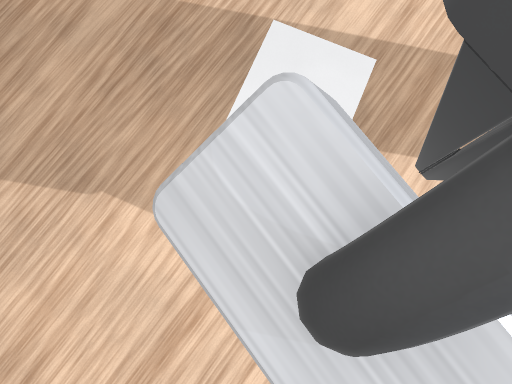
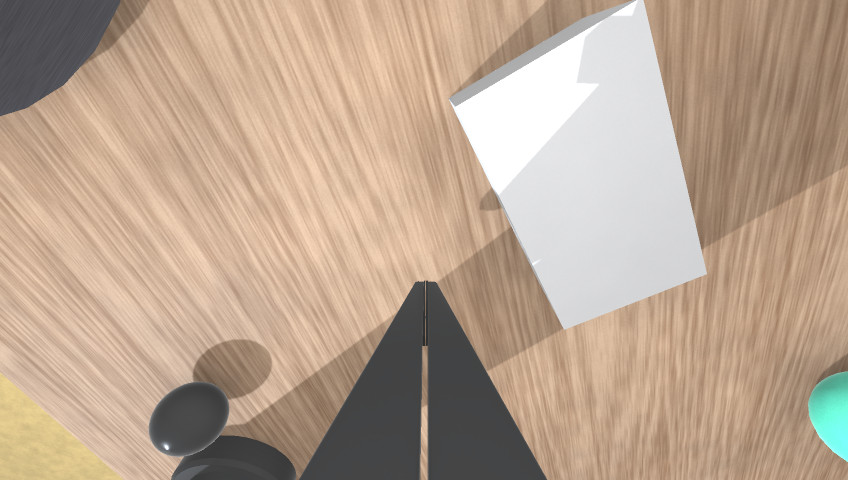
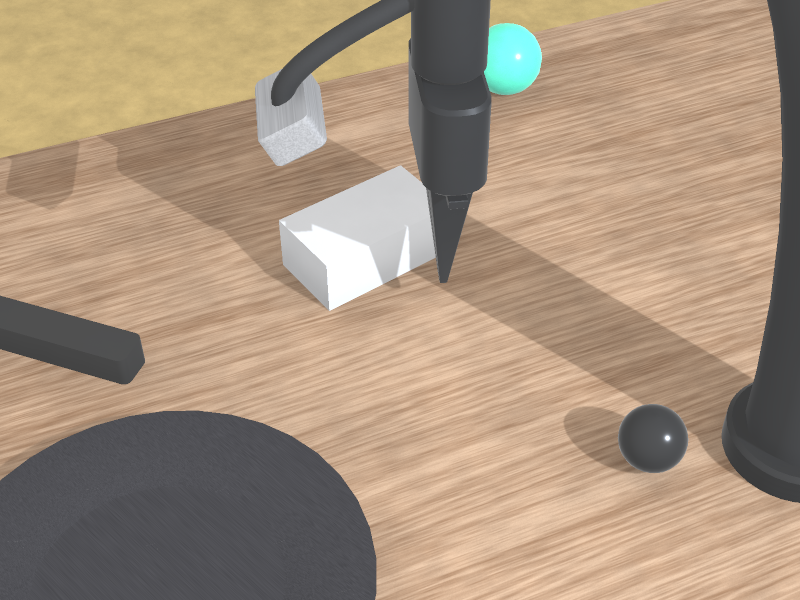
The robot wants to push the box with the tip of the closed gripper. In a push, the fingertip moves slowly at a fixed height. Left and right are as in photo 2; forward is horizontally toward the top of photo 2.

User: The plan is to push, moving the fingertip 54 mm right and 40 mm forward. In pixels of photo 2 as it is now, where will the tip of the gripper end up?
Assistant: [553, 205]

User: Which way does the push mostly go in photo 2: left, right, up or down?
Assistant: right

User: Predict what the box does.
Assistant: It slides along with almost no turn.

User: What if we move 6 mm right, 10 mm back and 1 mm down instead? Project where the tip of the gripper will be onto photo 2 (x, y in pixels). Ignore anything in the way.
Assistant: [437, 300]
